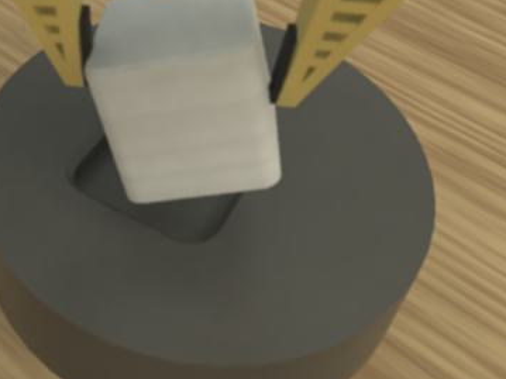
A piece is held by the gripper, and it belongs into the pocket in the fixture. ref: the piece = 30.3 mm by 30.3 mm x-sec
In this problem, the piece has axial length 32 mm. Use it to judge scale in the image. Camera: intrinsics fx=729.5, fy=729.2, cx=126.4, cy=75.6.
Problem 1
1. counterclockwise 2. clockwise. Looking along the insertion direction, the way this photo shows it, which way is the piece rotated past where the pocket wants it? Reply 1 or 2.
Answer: 1
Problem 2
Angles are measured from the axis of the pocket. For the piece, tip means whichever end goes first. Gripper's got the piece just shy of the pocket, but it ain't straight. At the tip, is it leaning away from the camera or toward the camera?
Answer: Toward
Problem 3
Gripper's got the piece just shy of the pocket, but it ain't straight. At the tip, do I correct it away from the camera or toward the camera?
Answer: Away
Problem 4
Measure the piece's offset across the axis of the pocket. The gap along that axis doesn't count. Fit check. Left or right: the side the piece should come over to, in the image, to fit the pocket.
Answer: Left
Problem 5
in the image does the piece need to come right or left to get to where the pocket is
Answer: left
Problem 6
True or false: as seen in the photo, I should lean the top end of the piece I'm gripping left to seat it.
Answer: False
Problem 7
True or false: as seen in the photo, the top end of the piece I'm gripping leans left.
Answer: True
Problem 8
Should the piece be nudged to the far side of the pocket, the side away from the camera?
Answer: Yes
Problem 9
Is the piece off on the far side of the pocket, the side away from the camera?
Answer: No
